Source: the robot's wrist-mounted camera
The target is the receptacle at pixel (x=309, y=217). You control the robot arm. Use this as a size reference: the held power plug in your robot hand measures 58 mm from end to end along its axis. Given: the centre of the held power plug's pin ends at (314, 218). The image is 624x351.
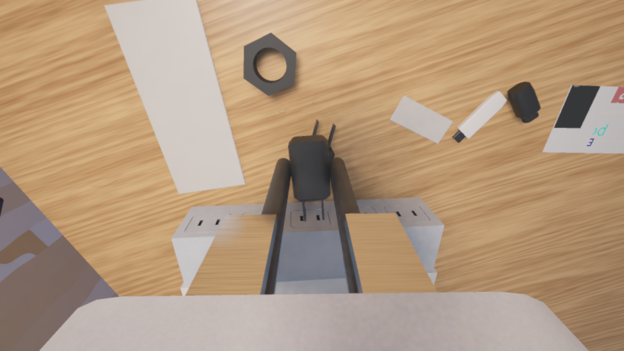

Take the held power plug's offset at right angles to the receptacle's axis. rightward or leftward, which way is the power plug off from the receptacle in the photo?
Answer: rightward
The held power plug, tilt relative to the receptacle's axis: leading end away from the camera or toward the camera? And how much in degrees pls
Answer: 0 deg
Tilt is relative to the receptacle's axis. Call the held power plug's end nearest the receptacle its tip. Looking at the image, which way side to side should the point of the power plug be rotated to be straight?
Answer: Left
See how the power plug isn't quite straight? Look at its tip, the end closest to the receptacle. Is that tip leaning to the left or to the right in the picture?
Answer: Right
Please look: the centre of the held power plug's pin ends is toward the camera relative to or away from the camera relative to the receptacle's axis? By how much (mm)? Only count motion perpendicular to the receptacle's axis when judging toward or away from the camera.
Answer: toward, 16 mm
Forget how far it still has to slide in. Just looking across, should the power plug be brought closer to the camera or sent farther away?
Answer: farther away
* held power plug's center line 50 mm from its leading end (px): (308, 150)
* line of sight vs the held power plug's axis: 56 deg
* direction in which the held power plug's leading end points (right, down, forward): [0.07, 0.90, 0.42]
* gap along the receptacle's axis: 11 mm
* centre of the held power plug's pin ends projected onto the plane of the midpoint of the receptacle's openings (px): (314, 230)
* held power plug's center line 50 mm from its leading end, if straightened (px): (313, 150)
